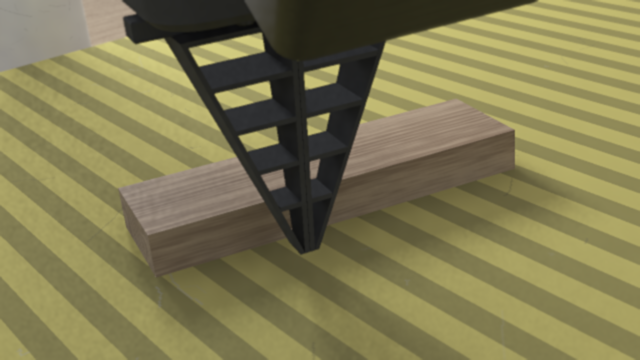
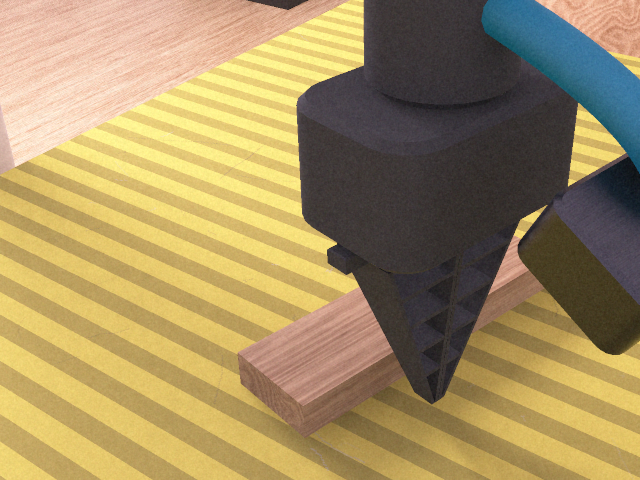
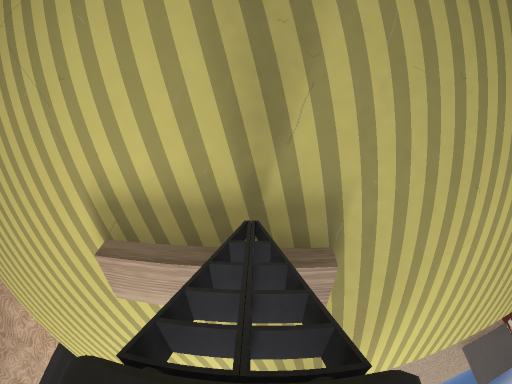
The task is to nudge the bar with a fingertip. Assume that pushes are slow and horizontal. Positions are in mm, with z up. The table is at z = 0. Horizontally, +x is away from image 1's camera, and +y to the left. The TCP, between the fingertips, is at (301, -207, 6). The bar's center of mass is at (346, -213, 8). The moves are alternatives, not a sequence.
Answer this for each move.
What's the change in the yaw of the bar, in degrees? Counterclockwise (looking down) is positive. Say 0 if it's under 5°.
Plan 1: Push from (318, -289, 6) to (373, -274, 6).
15
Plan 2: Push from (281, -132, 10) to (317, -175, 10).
0
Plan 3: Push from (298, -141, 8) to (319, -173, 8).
0
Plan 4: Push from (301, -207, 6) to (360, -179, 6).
-39
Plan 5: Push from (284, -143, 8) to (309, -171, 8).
0
